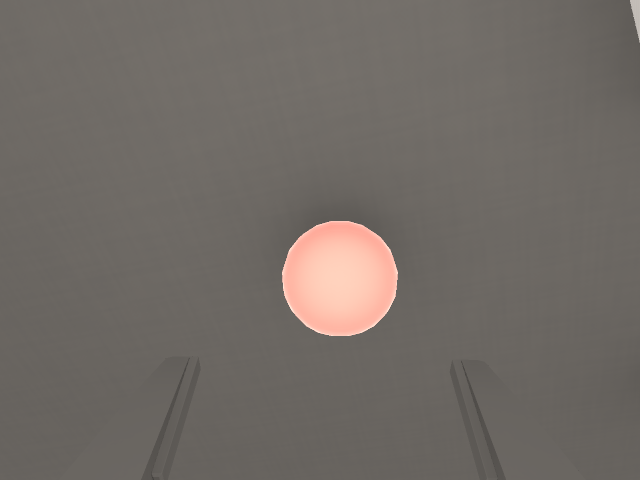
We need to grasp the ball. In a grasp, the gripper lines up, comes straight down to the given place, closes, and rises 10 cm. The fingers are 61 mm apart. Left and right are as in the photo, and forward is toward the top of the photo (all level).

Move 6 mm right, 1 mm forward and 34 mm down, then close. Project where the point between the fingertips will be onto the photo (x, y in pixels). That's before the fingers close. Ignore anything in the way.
(345, 279)

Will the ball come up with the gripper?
Yes.

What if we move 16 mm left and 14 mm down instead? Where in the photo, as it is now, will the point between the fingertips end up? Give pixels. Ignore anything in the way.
(266, 325)

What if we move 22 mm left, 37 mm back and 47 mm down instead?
(265, 341)
